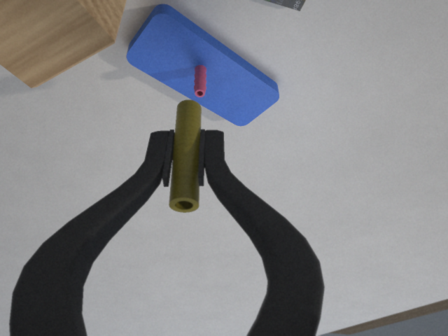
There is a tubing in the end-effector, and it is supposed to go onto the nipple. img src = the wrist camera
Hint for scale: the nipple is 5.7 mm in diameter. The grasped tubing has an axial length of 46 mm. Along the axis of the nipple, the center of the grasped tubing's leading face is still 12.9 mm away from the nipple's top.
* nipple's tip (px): [199, 93]
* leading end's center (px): [189, 108]
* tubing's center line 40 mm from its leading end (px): [184, 189]
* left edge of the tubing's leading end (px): [176, 107]
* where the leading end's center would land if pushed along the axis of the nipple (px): [190, 87]
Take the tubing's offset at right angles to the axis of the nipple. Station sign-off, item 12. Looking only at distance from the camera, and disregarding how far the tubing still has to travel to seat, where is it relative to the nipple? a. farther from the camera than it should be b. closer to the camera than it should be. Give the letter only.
b
